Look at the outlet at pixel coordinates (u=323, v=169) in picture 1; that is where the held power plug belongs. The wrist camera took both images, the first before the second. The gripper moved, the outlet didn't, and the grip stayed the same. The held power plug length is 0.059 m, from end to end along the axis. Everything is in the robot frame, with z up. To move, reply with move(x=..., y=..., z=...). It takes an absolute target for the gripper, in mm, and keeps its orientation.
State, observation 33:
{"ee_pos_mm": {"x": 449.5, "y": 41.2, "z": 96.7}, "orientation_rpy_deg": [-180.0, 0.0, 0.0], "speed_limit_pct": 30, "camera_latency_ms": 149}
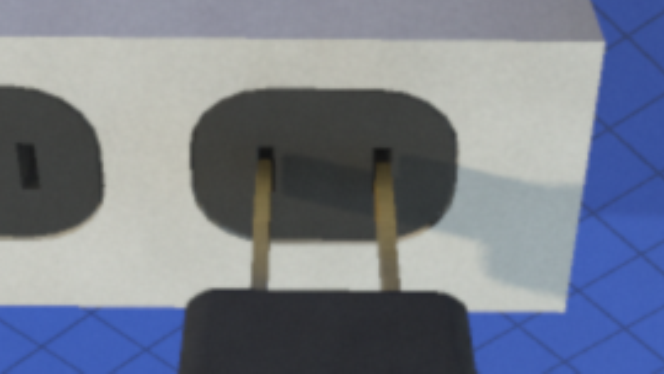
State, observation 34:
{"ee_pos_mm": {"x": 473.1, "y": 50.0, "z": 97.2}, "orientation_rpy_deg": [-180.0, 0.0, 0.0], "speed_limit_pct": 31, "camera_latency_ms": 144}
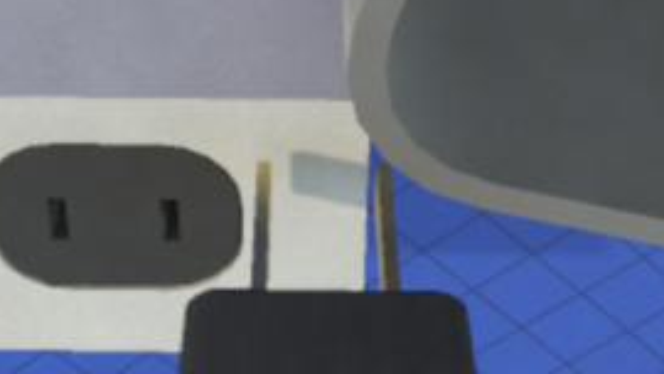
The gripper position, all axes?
{"x": 473.1, "y": 50.0, "z": 97.2}
